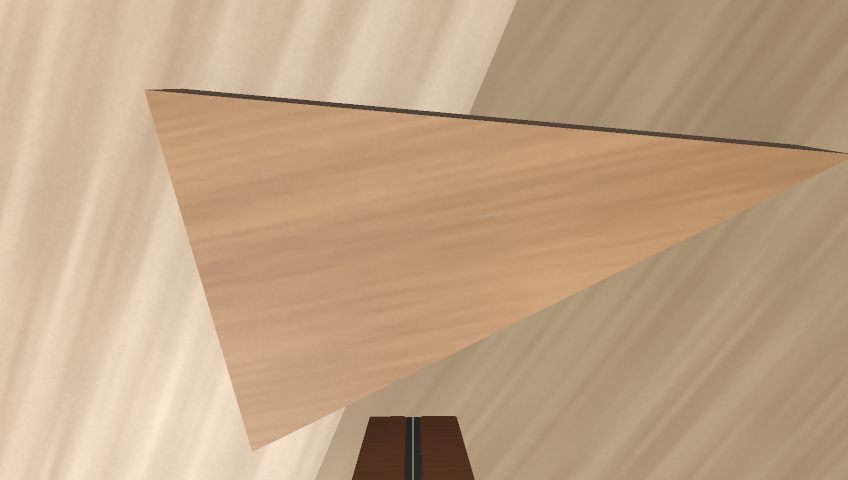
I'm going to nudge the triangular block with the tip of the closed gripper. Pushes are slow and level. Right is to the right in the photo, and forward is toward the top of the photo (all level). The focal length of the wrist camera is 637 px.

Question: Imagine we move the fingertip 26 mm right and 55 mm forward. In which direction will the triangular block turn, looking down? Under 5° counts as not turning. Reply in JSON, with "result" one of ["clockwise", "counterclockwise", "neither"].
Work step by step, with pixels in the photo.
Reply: The push goes from (413, 446) to (549, 180).
In the photo, it goes mostly up.
The center of mass is at (415, 230).
The push's line passes right of the center of mass.
Pushing up, right of the center of mass, turns it counterclockwise.
Answer: {"result": "counterclockwise"}

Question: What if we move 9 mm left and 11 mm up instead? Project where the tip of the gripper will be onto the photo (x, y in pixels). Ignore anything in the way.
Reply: (364, 478)

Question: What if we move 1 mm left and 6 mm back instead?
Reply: (409, 472)
